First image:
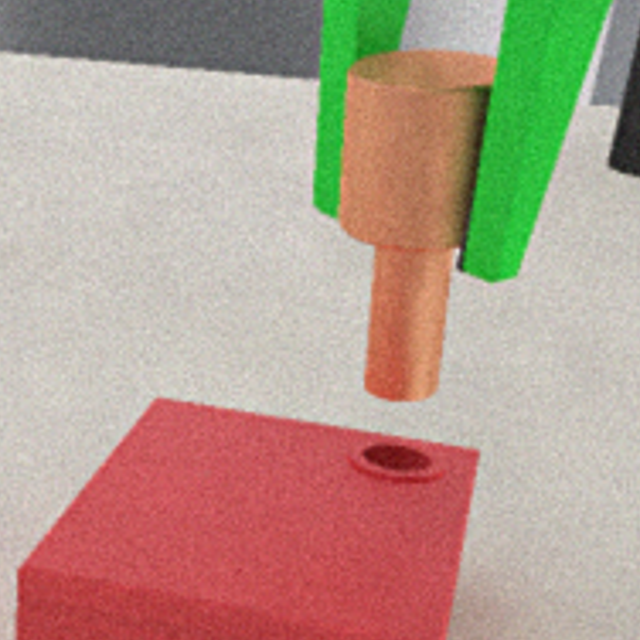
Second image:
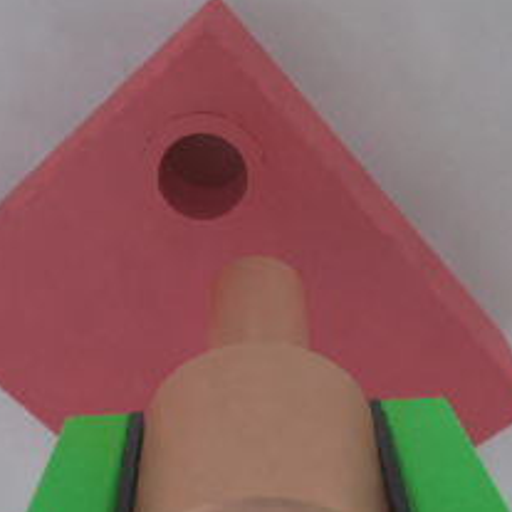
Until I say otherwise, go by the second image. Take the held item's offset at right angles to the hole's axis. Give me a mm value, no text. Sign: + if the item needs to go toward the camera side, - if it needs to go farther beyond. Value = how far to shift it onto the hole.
9.2

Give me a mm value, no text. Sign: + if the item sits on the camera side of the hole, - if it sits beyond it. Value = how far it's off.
-9.2

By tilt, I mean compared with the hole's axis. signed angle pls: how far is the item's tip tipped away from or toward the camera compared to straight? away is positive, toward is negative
-7°

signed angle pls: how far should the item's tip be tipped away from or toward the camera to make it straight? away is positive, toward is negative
+7°

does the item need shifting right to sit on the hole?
no
